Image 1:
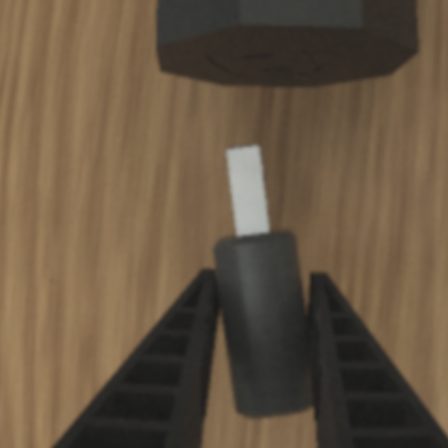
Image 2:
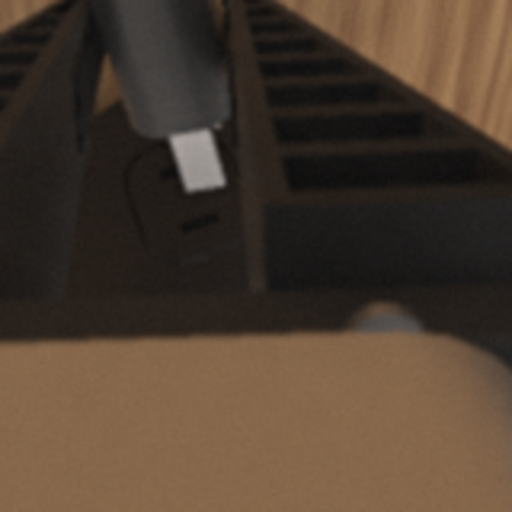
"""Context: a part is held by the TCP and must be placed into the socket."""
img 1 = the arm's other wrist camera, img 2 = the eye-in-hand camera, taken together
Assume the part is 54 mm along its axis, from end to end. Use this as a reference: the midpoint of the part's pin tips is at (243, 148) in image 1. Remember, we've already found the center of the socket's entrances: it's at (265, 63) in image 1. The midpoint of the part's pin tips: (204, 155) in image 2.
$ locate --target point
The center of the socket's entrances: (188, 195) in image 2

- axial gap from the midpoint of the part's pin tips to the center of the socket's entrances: 20 mm
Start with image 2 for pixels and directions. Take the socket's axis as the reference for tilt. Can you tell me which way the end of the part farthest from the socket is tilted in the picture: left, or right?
Left
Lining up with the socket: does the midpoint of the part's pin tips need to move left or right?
left
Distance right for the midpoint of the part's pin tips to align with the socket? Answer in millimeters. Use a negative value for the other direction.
-4
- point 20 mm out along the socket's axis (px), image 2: (177, 126)
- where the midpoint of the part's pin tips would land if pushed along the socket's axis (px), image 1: (243, 55)
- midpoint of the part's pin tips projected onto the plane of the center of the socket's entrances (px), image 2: (214, 224)
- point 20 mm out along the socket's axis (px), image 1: (266, 153)
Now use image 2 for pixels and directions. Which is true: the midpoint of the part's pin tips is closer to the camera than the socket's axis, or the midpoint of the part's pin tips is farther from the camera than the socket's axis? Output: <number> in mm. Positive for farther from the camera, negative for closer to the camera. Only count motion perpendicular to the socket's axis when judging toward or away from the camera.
-7
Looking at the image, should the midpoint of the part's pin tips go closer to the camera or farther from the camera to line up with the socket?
farther
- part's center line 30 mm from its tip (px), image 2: (165, 28)
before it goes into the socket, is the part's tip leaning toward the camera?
yes
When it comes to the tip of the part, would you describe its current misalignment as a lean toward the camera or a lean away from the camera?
Toward
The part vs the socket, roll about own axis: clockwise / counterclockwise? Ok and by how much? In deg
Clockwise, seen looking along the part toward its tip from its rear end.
clockwise, 16 degrees
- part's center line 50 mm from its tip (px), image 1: (274, 385)
